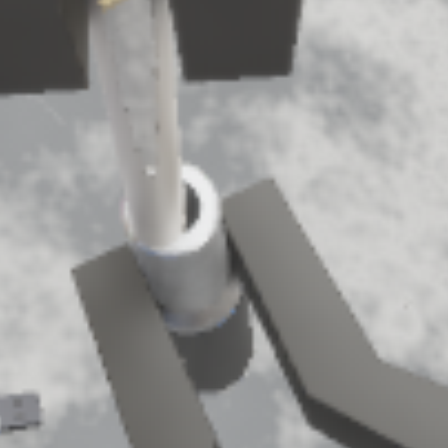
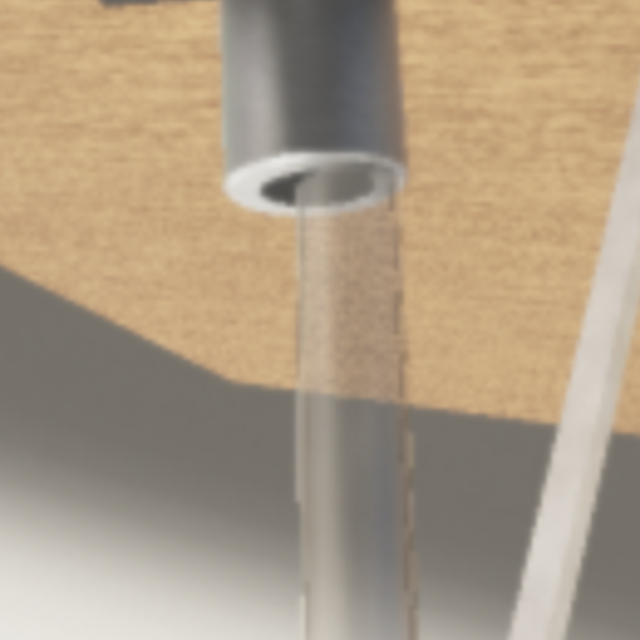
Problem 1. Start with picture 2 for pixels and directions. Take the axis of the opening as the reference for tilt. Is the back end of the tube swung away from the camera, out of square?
No
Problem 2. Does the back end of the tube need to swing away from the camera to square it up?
Yes
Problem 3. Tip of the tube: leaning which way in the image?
Right
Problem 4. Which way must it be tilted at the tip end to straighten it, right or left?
left
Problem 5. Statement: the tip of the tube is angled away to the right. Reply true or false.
true
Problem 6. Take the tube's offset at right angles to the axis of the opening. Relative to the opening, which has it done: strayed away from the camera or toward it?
toward
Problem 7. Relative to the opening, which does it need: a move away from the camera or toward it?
away
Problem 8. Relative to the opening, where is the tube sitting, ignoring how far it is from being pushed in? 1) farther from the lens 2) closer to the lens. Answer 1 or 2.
2
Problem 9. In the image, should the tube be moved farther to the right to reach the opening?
No
